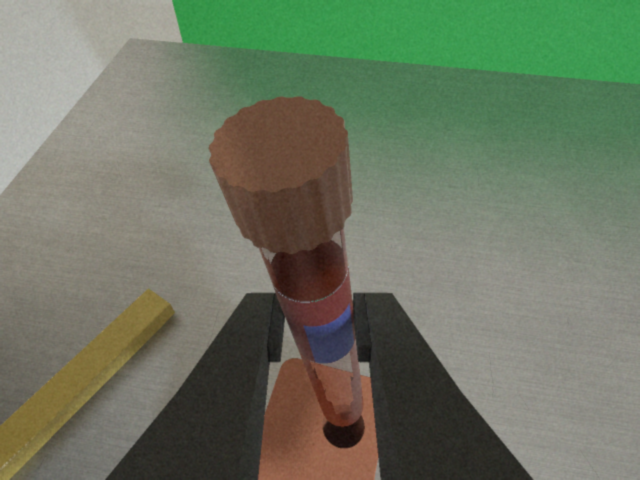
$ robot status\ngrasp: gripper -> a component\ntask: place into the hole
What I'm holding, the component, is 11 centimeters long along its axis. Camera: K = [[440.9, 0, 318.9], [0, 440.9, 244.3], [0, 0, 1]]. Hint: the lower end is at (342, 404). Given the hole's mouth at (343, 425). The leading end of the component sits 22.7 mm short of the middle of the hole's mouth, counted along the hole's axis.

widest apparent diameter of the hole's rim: 45 px
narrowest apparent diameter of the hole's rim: 42 px
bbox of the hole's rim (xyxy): [322, 404, 364, 448]
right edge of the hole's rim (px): (364, 429)
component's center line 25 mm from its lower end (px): (336, 378)
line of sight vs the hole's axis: 15 degrees
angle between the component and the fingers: 67 degrees
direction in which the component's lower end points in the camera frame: [0.11, 0.58, 0.81]
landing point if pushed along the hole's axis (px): (339, 424)
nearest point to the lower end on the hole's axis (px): (346, 406)
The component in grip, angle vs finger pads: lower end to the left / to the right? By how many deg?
7 degrees right
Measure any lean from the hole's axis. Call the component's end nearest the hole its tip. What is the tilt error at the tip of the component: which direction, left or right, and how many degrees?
Right, 6°
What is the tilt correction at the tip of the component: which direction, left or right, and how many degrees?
Left, 6°
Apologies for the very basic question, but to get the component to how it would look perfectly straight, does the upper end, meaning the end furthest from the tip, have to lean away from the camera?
Yes
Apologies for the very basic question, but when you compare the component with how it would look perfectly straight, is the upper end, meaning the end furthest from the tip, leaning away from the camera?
No
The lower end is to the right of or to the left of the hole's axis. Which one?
left
